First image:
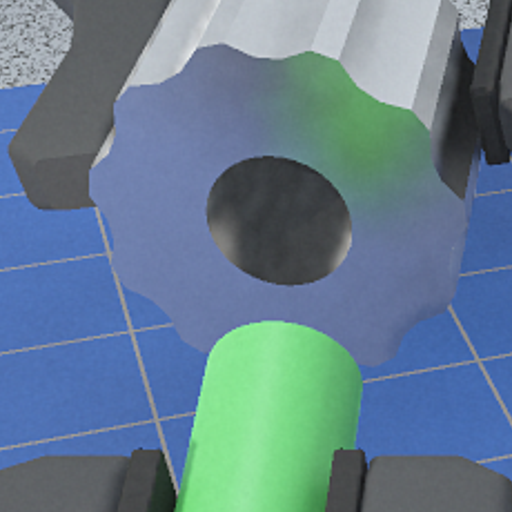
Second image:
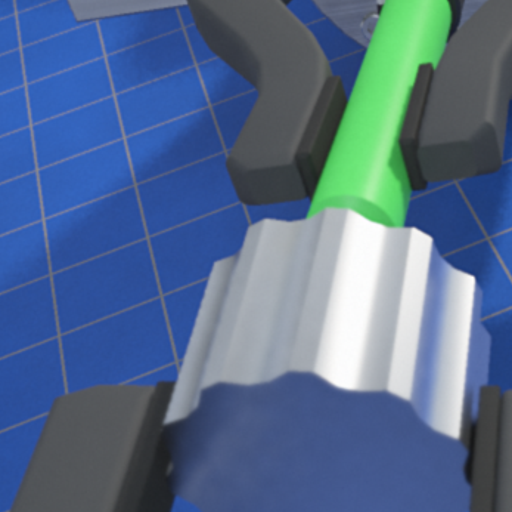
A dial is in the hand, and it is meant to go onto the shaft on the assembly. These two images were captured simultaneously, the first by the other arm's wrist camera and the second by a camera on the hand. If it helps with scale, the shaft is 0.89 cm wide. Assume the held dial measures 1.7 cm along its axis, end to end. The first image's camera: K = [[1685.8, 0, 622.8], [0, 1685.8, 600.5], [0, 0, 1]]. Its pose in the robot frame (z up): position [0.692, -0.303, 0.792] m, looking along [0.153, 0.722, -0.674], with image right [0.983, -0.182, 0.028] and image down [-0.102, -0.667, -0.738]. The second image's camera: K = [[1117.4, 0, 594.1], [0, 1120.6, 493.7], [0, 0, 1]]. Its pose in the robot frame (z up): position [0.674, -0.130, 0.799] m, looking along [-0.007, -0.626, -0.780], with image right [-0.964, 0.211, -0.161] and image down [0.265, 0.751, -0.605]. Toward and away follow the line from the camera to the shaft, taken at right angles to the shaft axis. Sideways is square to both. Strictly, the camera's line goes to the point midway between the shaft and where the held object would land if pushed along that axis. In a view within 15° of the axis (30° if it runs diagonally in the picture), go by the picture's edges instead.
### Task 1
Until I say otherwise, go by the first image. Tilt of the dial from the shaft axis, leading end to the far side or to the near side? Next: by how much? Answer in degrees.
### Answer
Near side, 8 degrees

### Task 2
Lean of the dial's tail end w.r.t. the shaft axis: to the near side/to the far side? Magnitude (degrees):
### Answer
Far side, 8 degrees

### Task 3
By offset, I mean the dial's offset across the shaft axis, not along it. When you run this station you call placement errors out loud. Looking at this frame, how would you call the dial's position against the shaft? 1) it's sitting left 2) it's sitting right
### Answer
1

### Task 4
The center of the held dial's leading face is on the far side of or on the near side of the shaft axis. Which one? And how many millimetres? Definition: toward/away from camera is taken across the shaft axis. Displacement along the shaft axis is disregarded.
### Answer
Far side, 0.8 mm

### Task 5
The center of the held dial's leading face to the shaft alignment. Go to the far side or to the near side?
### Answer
Near side

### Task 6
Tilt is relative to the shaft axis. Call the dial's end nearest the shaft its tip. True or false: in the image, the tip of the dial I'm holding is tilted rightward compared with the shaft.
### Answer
False

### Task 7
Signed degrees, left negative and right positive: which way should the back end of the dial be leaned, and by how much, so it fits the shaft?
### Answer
-4°
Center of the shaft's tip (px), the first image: (288,360)
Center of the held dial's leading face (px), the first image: (279,222)
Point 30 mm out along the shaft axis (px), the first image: (341,59)
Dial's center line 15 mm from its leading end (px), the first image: (318,113)
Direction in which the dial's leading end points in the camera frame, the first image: [-0.03, 0.67, -0.74]
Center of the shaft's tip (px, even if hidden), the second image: (349,246)
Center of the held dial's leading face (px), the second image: (351,321)
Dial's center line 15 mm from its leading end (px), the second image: (326,456)
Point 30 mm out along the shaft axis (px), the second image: (287,454)
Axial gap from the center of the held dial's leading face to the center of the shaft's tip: 12.7 mm
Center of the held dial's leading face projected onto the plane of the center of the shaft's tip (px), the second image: (372,245)
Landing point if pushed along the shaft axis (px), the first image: (252,363)

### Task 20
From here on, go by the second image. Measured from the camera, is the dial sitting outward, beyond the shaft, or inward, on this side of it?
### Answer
Inward

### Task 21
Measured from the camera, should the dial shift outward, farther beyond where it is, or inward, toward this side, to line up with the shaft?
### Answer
Outward
